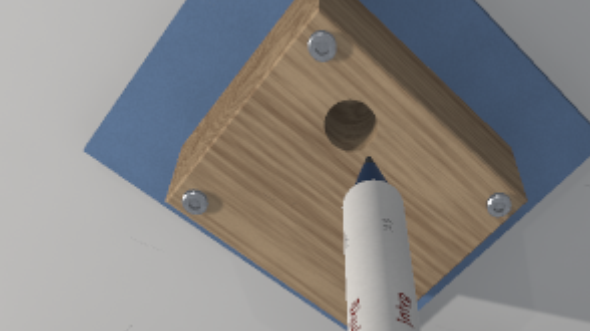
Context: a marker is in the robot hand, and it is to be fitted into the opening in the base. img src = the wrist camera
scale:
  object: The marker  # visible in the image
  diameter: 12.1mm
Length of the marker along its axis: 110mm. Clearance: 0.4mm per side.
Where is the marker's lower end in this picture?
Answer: (368, 158)
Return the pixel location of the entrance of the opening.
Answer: (351, 126)
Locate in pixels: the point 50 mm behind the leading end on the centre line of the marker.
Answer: (381, 304)
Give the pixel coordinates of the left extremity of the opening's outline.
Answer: (324, 126)
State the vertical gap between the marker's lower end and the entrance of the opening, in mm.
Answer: 27 mm
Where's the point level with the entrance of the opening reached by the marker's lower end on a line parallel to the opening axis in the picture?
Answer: (366, 106)
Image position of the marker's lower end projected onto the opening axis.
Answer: (351, 180)
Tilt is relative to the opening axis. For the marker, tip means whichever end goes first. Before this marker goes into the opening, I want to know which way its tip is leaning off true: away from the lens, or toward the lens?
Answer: Toward the lens
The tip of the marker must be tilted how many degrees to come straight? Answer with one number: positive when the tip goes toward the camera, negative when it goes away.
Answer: -2°
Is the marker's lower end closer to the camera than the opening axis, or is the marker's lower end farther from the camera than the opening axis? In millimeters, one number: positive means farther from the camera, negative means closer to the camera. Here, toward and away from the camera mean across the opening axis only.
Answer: -5
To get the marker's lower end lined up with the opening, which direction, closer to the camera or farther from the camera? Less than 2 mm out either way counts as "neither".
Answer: farther
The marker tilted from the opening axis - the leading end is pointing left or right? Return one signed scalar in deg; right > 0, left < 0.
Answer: -2
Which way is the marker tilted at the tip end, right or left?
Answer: Left
